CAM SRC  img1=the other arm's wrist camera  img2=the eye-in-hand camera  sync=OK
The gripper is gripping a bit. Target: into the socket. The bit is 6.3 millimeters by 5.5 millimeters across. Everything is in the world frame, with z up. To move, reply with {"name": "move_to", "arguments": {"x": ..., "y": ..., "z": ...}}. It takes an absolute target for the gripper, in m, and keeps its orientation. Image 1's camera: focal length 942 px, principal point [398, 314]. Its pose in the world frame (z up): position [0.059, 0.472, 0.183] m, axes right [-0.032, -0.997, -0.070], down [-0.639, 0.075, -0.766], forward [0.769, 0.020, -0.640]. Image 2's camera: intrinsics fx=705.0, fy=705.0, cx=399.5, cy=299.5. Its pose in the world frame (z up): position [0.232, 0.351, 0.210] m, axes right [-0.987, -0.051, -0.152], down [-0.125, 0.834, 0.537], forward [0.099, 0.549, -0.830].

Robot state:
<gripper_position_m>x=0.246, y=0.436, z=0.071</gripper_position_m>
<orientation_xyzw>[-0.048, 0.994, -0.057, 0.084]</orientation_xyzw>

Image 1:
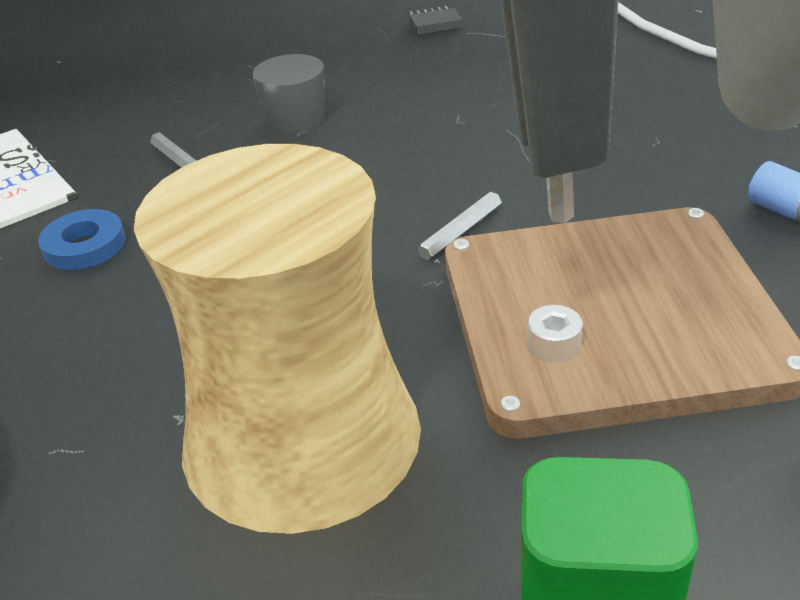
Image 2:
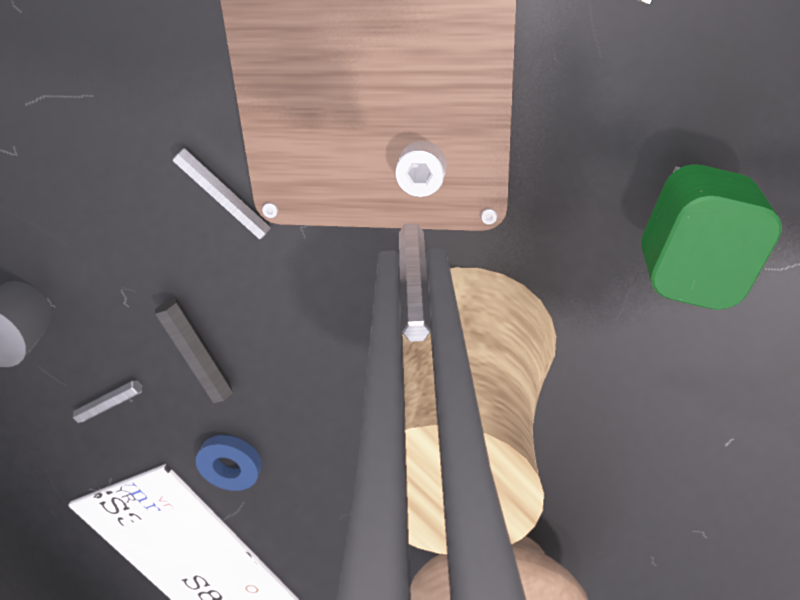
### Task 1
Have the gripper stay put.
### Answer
{"name": "move_to", "arguments": {"x": 0.246, "y": 0.436, "z": 0.071}}
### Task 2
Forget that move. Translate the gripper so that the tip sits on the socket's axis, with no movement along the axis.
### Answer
{"name": "move_to", "arguments": {"x": 0.249, "y": 0.436, "z": 0.071}}
